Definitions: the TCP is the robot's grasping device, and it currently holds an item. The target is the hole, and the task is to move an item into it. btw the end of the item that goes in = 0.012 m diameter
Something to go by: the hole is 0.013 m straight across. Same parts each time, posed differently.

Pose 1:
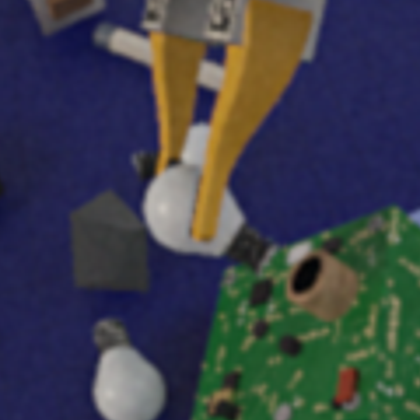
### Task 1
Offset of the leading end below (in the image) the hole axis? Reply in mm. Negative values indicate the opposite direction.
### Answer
2.4
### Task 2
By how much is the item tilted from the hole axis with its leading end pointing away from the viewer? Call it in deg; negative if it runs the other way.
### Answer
-33.8
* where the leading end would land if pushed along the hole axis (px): x=309, y=287

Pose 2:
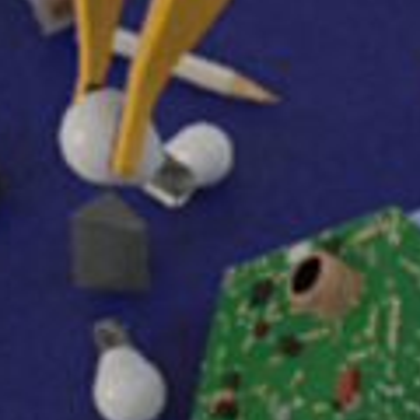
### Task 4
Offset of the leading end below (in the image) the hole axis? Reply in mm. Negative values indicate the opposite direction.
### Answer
-1.5
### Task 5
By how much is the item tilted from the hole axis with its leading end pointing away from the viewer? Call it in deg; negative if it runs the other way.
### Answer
1.5
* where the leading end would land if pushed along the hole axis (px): x=293, y=261
